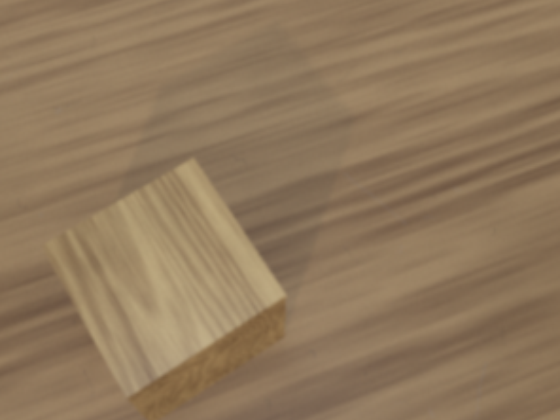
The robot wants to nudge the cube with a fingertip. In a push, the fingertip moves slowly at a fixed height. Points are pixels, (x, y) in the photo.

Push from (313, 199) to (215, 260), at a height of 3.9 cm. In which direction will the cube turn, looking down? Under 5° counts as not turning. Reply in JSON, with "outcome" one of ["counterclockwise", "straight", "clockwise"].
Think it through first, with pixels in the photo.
In the photo, it goes mostly left.
The center of mass is at (172, 294). Projected to the push's height, it's at (169, 287).
The push's line passes through the center of mass.
Pushing left, through the center of mass, slides it with almost no turn.
Answer: {"outcome": "straight"}
